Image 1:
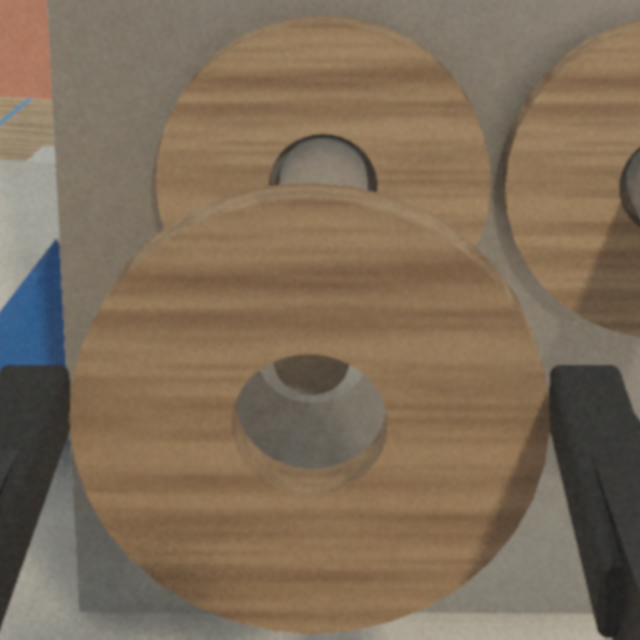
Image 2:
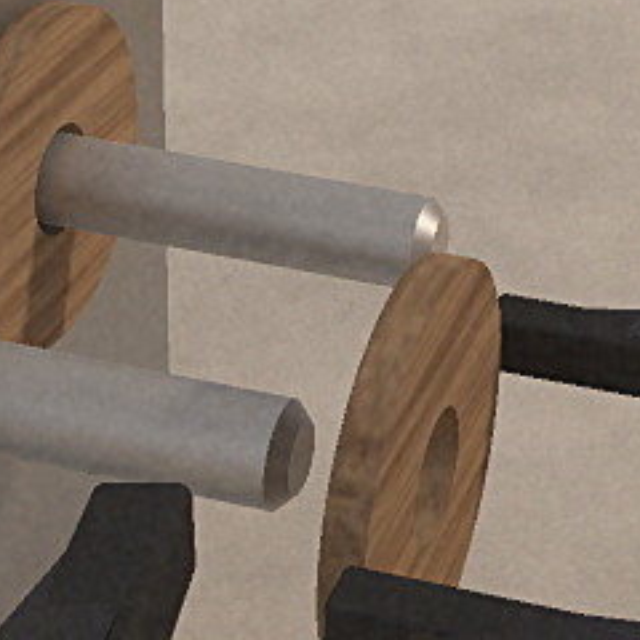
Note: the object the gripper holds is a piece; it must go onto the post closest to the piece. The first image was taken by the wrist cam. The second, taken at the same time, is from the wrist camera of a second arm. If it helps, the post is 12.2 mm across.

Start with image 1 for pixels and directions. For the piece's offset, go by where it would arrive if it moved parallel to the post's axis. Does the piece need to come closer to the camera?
No.
